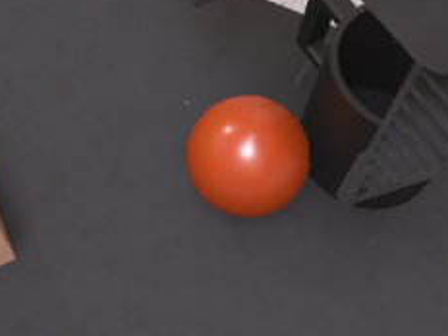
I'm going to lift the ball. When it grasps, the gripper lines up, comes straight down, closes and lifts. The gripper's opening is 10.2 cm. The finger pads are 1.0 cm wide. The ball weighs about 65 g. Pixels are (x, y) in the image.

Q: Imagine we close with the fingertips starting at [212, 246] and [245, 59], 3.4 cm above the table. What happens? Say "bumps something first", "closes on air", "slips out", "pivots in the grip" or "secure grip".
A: secure grip
